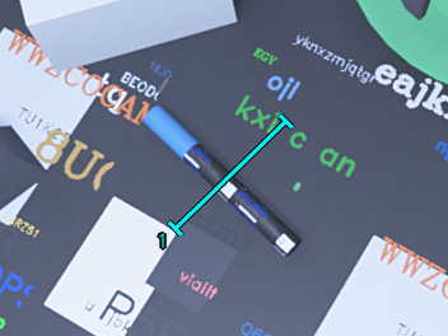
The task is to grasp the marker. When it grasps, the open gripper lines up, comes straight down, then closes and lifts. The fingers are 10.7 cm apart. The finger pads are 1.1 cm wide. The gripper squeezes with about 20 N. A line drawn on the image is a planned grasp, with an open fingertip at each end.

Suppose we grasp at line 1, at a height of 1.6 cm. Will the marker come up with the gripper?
No
